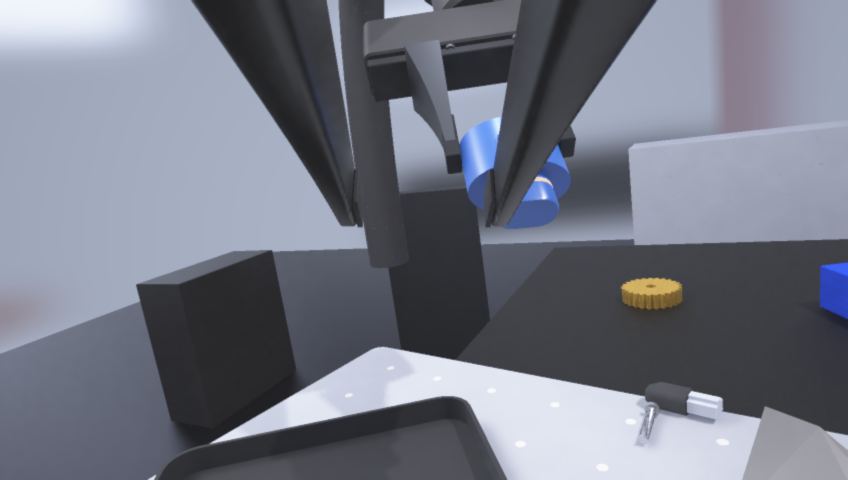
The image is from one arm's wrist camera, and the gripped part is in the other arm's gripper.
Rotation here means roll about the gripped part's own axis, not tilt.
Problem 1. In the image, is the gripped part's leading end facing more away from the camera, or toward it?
toward

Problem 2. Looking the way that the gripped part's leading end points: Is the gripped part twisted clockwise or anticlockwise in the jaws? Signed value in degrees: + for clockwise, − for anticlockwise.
-4
